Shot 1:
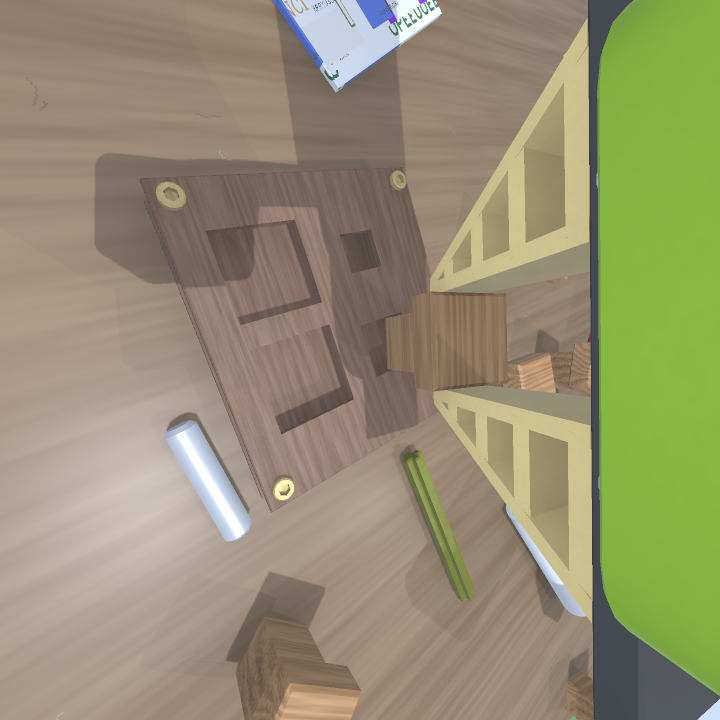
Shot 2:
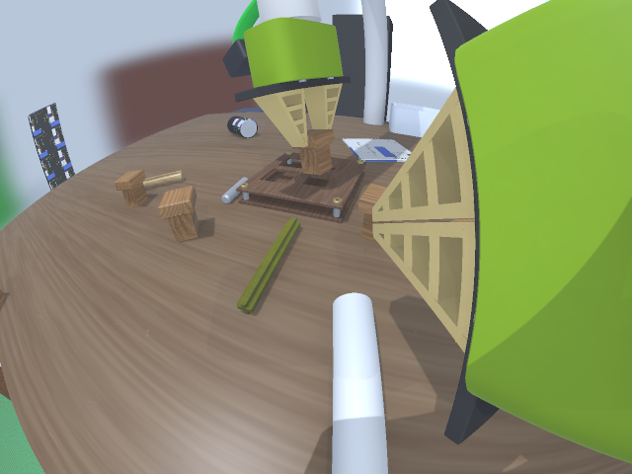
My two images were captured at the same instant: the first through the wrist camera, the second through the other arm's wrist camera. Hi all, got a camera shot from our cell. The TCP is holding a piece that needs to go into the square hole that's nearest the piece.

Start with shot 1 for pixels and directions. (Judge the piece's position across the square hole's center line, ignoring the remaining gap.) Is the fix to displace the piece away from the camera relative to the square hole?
No
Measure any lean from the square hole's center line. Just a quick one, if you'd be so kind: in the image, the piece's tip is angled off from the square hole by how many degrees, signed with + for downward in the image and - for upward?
-2°
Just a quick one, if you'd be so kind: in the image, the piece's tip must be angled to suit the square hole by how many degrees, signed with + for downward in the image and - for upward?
+2°
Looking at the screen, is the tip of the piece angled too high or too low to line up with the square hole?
Too high
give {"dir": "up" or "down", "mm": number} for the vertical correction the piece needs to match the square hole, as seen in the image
{"dir": "up", "mm": 1}
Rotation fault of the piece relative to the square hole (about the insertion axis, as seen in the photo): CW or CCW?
CW
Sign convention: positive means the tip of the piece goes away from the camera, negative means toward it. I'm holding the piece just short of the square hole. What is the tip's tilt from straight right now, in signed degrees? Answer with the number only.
9
